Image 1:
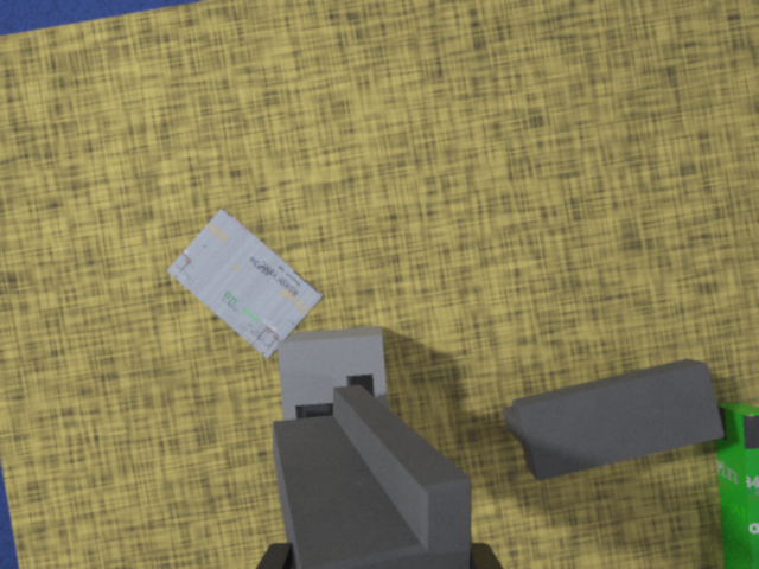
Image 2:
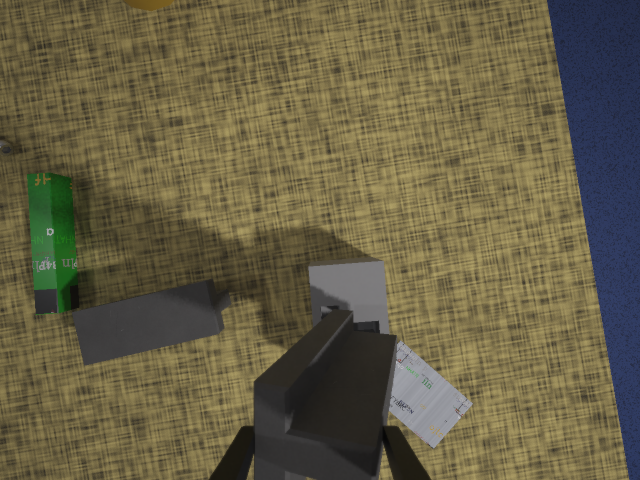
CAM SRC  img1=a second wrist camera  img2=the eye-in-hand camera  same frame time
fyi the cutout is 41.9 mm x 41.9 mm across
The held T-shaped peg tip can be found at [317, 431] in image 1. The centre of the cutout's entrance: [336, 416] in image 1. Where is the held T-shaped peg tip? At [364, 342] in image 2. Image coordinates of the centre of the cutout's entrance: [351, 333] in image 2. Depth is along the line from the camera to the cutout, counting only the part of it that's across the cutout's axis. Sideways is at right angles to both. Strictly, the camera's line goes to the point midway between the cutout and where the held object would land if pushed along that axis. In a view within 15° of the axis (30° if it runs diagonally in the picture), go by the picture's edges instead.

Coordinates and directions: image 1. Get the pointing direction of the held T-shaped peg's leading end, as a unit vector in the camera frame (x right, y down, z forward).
[-0.31, 0.01, 0.95]

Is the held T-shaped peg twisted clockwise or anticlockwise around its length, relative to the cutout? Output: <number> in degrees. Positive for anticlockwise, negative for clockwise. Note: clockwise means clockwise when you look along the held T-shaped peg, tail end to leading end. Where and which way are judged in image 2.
-4

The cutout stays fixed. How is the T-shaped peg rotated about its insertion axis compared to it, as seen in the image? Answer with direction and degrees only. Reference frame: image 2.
clockwise 4 degrees

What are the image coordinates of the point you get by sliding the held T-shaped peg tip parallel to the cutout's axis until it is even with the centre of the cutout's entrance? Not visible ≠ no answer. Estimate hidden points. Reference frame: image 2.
[360, 332]

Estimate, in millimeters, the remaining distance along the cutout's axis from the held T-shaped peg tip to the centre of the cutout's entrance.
19.9 mm

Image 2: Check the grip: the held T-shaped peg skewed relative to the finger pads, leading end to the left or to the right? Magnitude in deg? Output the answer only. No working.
Right, 18°

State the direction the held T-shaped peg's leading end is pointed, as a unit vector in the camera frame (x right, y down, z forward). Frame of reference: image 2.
[0.31, -0.01, 0.95]

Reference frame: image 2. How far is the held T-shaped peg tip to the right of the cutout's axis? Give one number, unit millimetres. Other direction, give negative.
6.4

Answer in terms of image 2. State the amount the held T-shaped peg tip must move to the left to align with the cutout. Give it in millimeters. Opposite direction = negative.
6.4

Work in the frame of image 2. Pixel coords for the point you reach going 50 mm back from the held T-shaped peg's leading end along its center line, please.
[348, 376]

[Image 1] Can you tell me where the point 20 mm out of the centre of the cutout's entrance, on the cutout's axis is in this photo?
[331, 430]

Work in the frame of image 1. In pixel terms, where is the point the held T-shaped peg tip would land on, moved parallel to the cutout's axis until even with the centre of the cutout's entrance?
[323, 417]

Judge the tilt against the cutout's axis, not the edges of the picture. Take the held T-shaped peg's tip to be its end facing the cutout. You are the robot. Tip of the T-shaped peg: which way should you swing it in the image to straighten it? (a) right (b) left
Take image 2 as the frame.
b

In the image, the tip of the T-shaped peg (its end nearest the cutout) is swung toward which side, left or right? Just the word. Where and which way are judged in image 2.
right

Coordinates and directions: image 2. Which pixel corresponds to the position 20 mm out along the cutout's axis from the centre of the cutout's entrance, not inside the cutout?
[354, 342]

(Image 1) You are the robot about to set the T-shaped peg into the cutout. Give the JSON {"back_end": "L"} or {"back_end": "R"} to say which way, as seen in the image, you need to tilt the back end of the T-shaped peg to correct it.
{"back_end": "L"}
